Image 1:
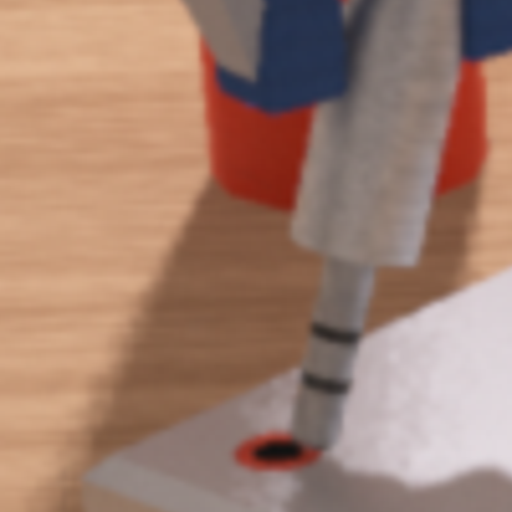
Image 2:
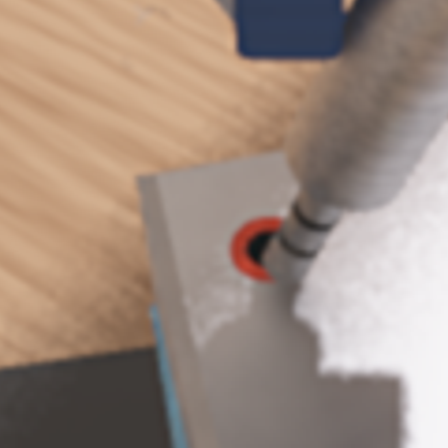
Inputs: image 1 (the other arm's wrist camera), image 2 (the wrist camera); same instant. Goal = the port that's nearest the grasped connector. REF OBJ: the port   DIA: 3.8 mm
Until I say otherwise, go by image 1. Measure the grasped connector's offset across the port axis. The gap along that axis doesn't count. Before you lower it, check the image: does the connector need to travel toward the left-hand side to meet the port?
Yes

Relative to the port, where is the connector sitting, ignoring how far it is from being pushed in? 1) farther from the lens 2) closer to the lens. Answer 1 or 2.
2

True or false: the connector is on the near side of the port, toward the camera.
True

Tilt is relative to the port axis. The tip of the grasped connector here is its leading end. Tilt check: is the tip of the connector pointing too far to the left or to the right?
left

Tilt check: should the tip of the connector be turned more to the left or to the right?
right

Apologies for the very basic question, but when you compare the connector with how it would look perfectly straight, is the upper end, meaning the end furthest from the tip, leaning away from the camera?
Yes
